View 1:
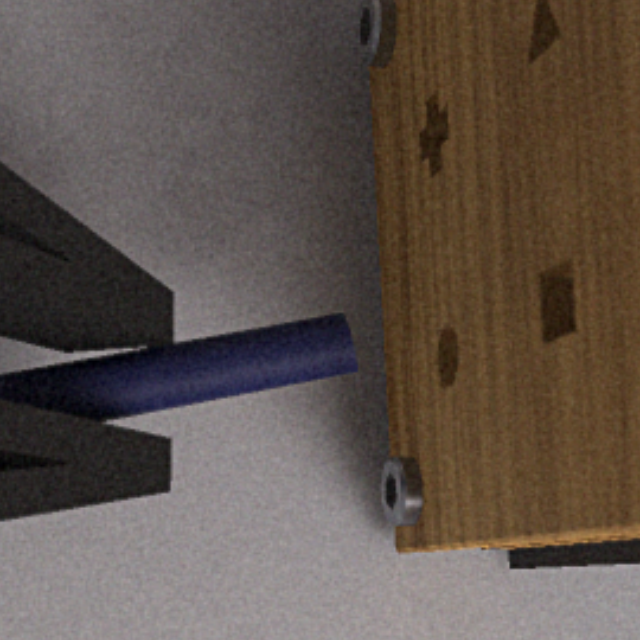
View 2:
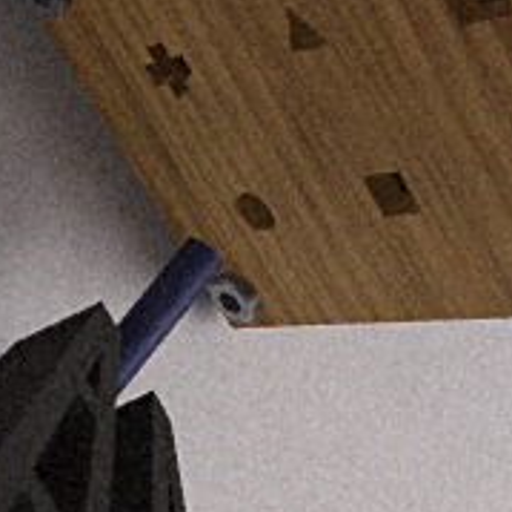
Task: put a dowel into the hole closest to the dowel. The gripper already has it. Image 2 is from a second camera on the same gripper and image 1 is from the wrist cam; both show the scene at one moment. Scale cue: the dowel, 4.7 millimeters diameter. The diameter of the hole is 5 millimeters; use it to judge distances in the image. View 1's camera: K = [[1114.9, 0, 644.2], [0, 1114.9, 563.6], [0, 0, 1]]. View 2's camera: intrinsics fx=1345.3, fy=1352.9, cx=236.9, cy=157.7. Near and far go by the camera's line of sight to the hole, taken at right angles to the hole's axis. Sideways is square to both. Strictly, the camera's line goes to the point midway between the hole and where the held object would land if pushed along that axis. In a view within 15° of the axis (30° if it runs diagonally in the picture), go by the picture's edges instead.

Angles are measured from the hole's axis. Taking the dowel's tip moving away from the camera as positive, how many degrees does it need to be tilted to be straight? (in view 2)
17°
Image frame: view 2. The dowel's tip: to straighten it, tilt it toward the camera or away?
Away, by 17°.
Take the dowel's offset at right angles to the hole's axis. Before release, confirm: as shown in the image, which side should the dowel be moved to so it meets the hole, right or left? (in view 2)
Right
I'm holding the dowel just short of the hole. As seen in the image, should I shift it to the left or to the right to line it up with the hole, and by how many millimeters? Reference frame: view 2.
To the right, 0.8 mm
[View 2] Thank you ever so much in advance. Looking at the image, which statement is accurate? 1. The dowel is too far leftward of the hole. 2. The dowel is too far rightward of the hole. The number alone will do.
1
